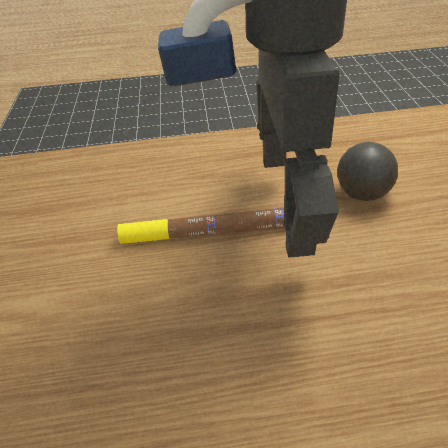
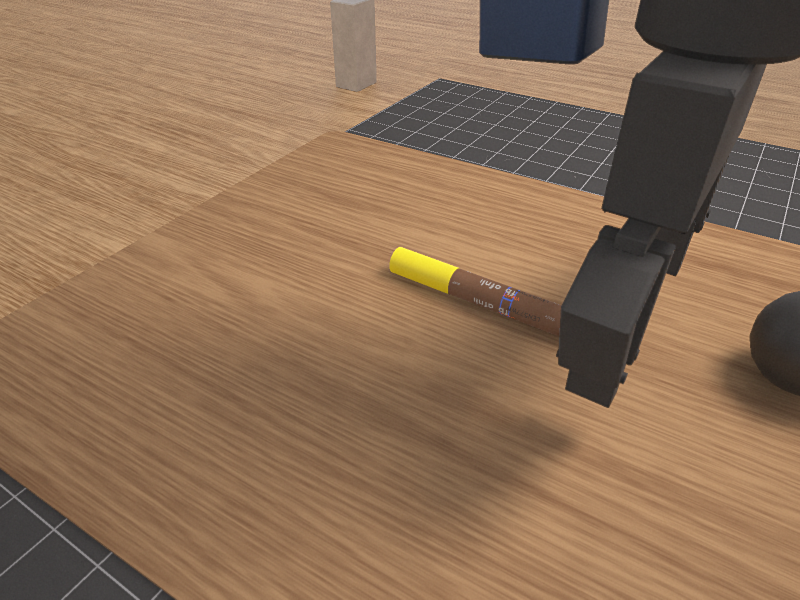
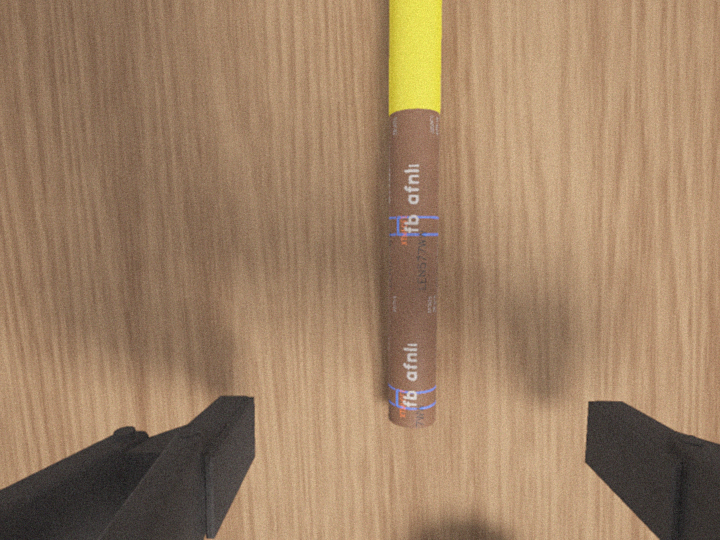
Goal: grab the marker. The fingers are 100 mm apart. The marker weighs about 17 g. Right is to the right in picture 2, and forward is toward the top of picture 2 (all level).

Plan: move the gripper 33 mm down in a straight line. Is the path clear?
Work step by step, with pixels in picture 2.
Path of the gripper's tip: (629, 320) to (614, 368)
Height above the table: 23 mm to -10 mm
After 23 mm, a finger hits the table at (631, 297).
Answer: No.
